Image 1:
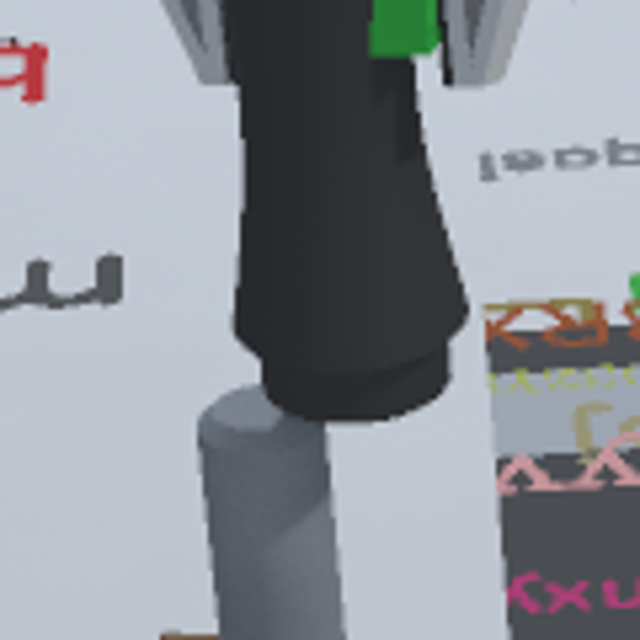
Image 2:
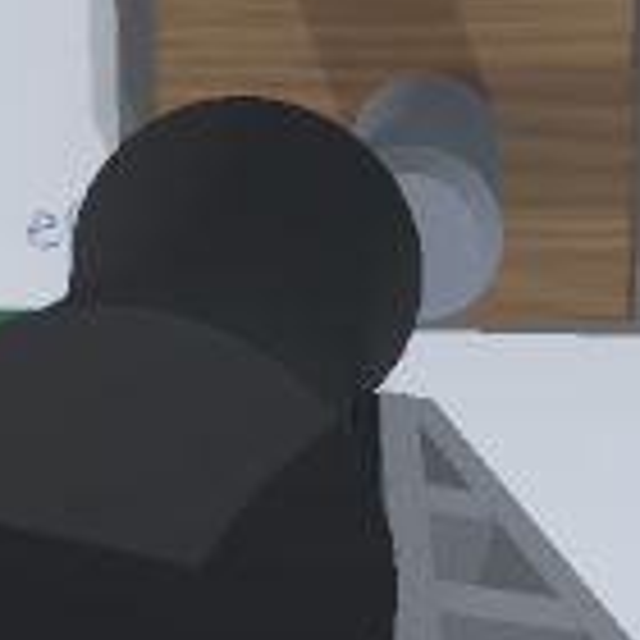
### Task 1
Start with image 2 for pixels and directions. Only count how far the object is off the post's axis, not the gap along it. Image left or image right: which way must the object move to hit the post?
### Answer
Image right
